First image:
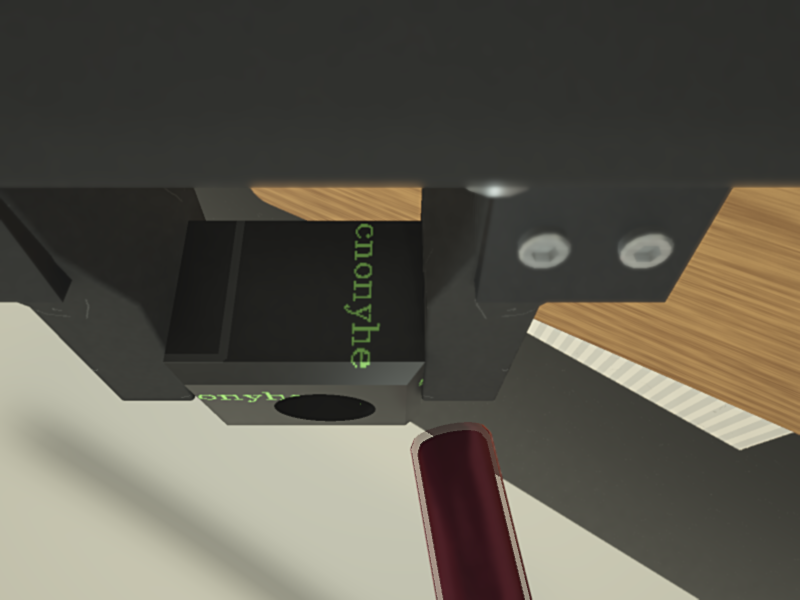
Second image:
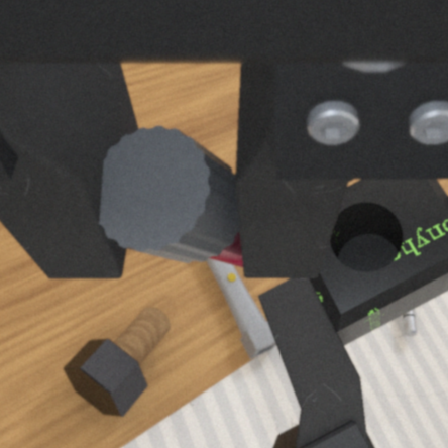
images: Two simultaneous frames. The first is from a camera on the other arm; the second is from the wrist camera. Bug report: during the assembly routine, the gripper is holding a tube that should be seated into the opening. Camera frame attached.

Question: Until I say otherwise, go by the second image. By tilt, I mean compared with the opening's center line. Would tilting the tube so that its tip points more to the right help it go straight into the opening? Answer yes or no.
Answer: no

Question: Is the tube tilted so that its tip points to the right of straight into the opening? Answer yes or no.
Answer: yes

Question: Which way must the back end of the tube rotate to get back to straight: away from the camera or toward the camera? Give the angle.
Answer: Away from the camera, 6°

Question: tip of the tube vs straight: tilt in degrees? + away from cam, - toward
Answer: +6°

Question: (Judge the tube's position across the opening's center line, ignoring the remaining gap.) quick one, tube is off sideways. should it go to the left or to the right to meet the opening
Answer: to the right

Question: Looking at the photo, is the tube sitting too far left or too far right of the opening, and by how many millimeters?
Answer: Too far left, 17.2 mm
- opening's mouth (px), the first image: [325, 408]
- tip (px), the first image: [449, 435]
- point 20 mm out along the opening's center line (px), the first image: [315, 582]
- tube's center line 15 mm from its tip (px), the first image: [473, 551]
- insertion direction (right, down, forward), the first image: [0.00, -0.90, 0.43]
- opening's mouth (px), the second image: [366, 236]
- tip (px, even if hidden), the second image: [264, 240]
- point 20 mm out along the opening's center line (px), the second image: [361, 196]
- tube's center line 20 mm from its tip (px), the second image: [225, 222]
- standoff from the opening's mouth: 1.8 mm
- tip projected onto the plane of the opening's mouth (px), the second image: [265, 243]
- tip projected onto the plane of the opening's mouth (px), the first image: [449, 423]
